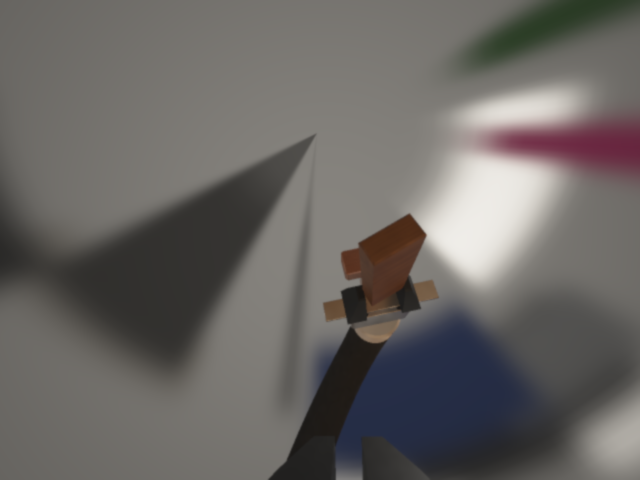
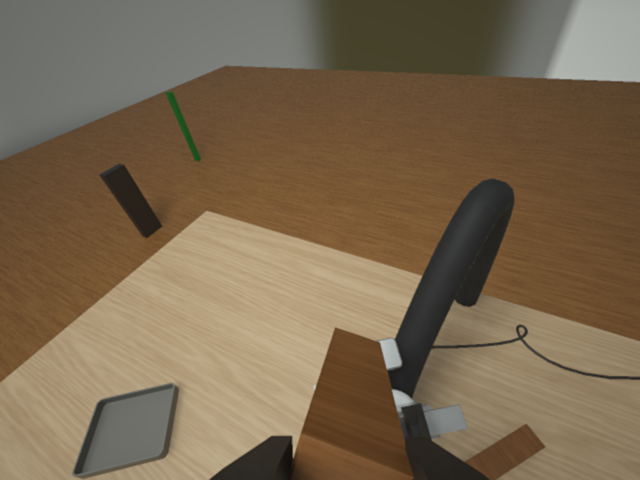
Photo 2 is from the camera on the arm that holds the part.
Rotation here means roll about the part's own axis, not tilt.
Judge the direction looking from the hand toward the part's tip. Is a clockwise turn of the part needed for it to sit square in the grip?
no
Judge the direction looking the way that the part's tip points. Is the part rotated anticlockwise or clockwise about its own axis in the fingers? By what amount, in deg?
18° clockwise
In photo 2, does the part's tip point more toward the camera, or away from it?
away
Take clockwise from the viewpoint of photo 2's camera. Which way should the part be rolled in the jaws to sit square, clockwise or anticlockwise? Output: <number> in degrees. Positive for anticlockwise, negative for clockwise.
18
